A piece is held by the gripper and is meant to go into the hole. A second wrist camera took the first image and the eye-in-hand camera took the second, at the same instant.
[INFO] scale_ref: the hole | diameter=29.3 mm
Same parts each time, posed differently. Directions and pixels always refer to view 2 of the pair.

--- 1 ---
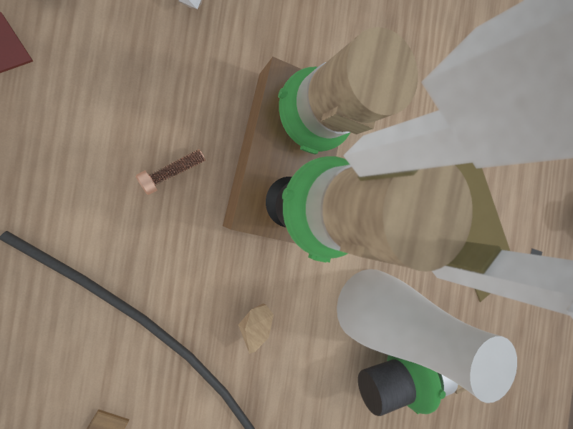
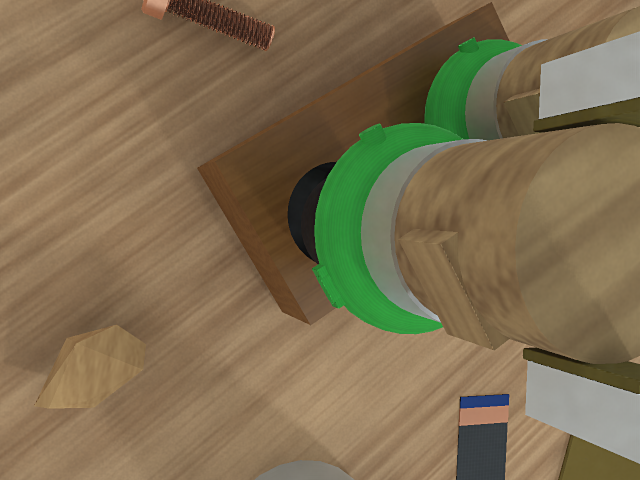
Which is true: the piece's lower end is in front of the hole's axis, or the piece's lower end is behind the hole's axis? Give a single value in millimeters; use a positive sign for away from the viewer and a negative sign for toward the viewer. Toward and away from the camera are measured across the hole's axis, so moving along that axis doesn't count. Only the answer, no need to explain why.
-0.1

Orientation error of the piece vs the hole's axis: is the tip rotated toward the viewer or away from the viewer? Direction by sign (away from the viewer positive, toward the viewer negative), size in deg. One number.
0

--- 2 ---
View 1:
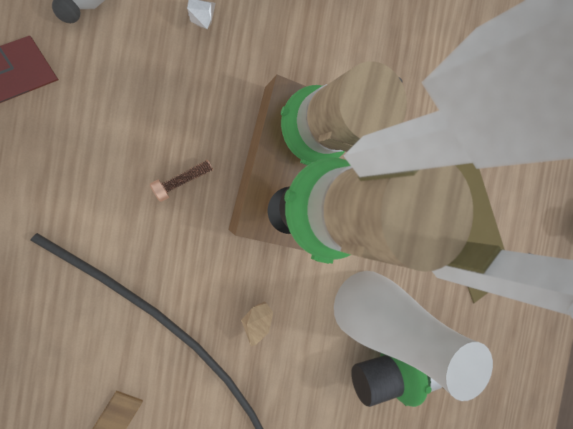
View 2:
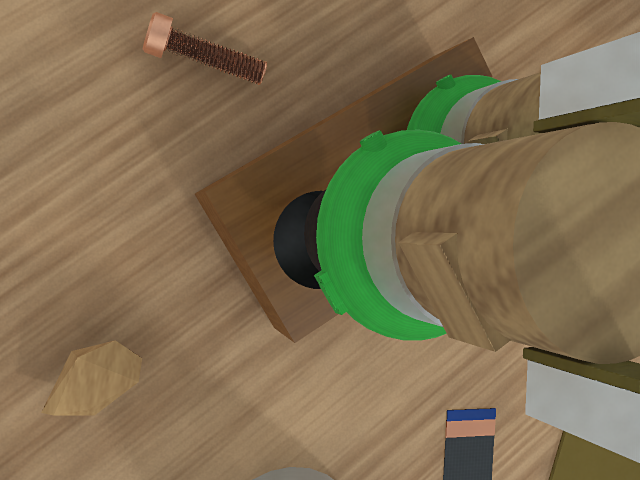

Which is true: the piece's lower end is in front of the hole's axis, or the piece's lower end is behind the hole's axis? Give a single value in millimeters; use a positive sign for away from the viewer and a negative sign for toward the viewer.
1.5

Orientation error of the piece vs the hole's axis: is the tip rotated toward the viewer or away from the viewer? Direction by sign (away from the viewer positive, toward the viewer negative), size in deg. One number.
-3
